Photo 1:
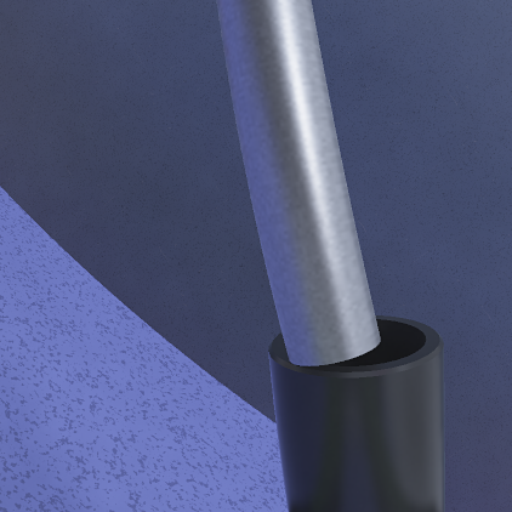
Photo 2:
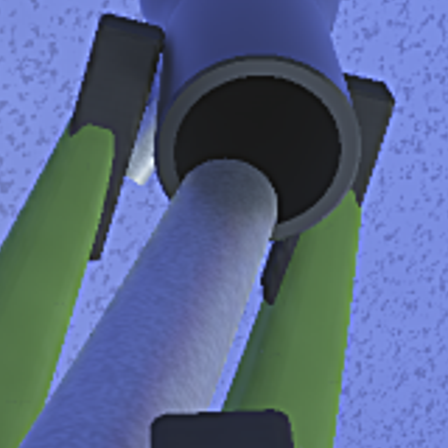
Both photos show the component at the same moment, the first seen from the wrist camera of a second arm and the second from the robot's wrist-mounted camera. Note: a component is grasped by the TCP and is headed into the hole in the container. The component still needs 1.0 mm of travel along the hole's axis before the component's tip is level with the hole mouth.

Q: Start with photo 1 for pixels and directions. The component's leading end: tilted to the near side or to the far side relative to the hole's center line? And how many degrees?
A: 4 degrees to the near side

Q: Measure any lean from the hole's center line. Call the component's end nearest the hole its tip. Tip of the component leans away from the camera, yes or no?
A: No

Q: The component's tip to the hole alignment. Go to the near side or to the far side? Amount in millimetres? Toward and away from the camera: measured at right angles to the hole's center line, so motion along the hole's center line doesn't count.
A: 5.2 mm to the far side

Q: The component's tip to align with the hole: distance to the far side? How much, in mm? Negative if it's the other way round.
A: 5.2

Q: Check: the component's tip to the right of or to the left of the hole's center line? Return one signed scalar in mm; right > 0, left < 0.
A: -2.2

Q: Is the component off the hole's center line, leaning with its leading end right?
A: Yes

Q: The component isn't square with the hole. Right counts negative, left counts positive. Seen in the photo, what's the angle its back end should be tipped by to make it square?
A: -10°
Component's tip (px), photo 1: [334, 348]
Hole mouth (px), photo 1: [355, 339]
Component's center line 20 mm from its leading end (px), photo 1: [289, 147]
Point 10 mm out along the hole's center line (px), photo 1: [351, 248]
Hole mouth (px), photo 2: [257, 152]
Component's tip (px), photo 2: [226, 206]
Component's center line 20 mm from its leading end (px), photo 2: [187, 289]
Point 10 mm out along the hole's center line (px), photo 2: [262, 197]
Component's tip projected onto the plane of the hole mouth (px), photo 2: [226, 202]
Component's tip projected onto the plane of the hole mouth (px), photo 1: [335, 358]

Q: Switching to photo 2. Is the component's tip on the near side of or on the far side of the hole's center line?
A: Far side

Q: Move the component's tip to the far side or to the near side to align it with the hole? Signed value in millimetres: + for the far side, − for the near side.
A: -4.7
